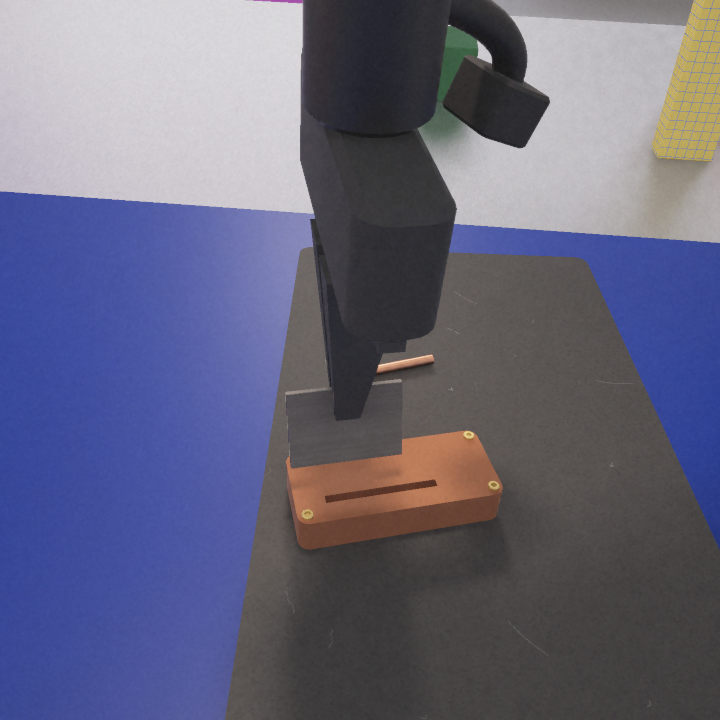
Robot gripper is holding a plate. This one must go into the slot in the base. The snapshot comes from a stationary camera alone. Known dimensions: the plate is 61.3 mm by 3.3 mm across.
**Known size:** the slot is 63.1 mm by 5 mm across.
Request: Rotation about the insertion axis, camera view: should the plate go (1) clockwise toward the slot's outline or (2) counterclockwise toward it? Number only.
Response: 2

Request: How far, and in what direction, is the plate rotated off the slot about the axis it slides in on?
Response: 1.7 degrees clockwise

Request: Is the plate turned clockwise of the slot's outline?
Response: Yes.

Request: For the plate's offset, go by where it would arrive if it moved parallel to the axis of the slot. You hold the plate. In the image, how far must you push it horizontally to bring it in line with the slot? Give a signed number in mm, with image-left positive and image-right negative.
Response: -20.2 mm

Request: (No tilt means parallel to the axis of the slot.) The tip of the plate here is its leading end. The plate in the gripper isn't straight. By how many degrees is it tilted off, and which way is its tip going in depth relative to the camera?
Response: 10.7°, tip toward the camera

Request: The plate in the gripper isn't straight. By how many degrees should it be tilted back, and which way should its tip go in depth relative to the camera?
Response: 10.7°, tip away from the camera

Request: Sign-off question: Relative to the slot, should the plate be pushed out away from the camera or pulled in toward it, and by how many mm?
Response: In toward the camera, 7.9 mm

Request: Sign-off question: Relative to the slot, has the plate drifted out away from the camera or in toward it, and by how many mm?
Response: Out away from the camera, 7.9 mm

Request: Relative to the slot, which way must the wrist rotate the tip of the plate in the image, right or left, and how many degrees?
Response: Left, 3.5 degrees

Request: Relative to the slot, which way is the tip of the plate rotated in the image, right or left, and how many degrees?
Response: Right, 3.5 degrees
